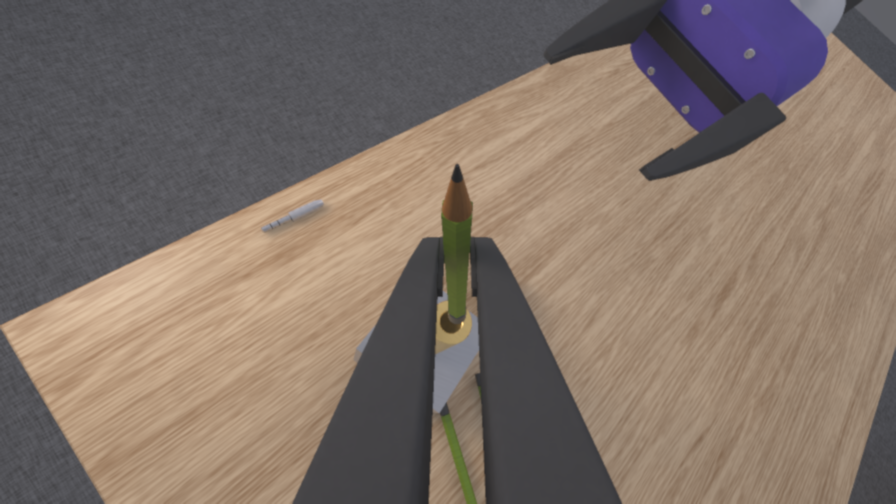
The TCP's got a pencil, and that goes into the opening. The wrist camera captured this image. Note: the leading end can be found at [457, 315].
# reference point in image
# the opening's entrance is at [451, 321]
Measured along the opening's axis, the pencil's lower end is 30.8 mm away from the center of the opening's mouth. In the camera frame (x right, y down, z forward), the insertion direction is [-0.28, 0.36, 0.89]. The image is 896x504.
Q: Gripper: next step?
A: Tilt the pencil's tail end 16 degrees right and 3 degrees down in the image, pivoting on its leading end. Shift the pencil 5 mm right and 3 mm up in the image. Then slide it straight in.
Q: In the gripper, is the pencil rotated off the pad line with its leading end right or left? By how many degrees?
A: 0 degrees
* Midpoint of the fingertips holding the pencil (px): [457, 240]
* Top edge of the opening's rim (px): [451, 310]
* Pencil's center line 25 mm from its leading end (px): [457, 301]
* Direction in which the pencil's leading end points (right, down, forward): [0.00, 0.43, 0.90]
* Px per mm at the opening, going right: 1.6
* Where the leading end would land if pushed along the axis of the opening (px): [443, 325]
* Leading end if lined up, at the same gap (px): [466, 311]
